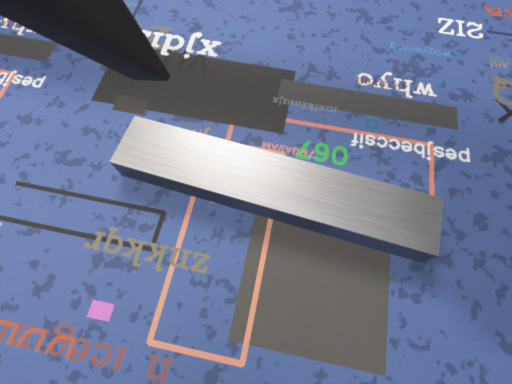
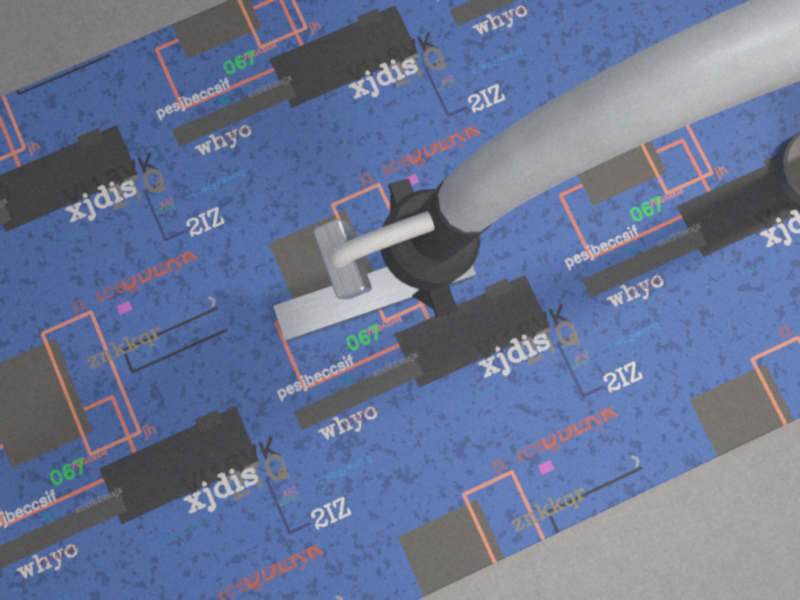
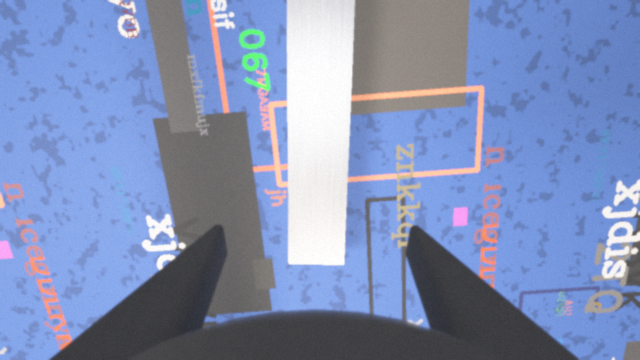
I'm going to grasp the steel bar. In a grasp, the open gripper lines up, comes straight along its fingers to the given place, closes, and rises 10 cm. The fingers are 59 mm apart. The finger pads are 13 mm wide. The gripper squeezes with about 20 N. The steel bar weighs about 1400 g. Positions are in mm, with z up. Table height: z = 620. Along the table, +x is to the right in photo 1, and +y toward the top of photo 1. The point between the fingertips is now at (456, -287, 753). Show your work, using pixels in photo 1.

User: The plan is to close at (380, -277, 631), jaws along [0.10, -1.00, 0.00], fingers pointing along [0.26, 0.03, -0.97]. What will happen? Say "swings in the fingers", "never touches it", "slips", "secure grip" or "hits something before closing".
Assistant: Open fingertips: (119, 123) and (113, 197)
Their height above the table: 11 mm
Way in: clear.
The fingers overlap it by 10 mm from their tips.
They meet a corner or a slope.
That's too steep for friction to hold.
Answer: slips
